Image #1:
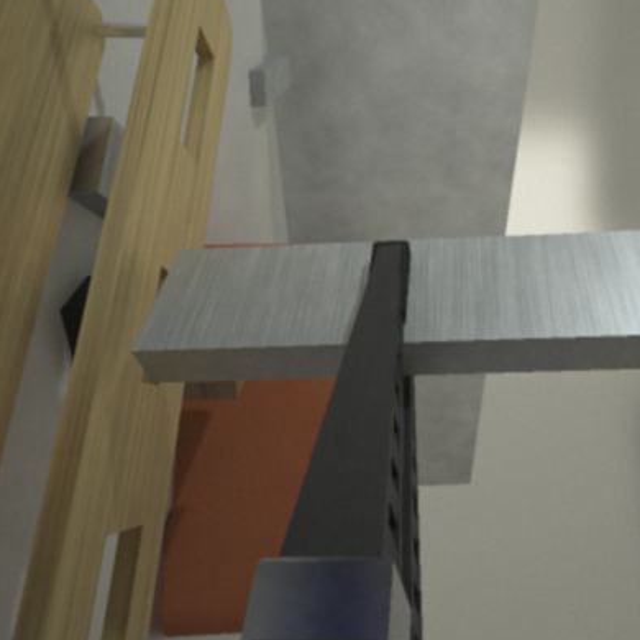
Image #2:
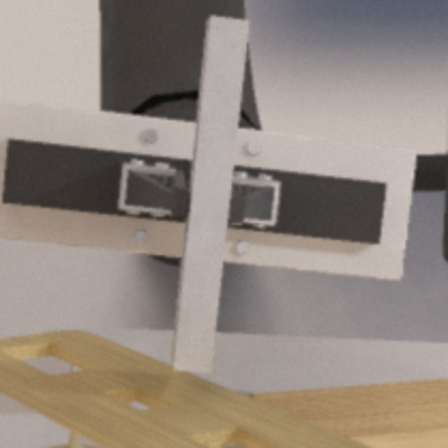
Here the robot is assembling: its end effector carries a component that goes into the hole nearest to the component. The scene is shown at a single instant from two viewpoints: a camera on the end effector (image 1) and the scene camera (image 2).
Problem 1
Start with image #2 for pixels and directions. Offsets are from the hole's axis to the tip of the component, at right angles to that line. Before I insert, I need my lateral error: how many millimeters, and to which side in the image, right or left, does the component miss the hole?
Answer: 15.2 mm, right

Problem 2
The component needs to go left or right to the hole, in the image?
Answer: Left

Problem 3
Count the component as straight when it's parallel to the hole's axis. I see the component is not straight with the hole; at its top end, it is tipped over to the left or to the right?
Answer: It is tipped to the right.

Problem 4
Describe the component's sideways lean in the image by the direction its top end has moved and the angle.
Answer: Right, 7.7°

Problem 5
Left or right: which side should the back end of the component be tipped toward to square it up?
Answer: Left

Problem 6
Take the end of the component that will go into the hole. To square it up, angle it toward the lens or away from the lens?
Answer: Away from the lens

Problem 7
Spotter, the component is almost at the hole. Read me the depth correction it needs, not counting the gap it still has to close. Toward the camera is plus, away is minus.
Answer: +8.3 mm
